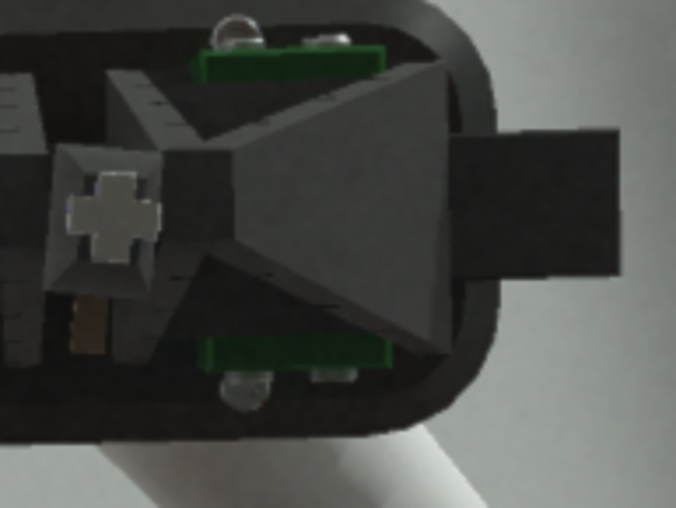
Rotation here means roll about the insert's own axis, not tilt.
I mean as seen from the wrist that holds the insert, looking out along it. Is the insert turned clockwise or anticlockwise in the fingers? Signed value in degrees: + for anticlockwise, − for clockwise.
7
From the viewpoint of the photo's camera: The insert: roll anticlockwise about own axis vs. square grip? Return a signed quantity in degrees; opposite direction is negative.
-7
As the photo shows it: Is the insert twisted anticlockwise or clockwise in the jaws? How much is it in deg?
Clockwise, 7°
